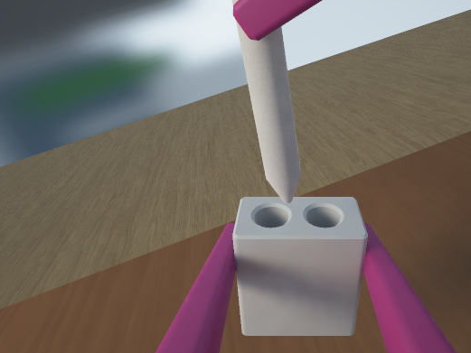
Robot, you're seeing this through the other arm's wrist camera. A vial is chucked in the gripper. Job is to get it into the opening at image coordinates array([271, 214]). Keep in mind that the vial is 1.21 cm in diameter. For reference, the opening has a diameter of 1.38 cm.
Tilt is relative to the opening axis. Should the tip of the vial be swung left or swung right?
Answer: It should be swung left.
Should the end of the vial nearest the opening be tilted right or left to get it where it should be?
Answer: left
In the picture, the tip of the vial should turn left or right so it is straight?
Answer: left
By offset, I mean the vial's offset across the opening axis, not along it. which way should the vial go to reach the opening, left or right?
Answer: left
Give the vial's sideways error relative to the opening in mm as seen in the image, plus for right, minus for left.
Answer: +6 mm
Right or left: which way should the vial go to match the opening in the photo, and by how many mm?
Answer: Left, 6 mm
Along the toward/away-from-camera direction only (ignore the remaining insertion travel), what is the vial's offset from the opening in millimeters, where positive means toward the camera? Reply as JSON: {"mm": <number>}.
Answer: {"mm": 10}
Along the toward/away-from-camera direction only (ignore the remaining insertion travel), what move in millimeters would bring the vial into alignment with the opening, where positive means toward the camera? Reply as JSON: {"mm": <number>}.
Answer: {"mm": -10}
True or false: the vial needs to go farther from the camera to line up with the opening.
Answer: True
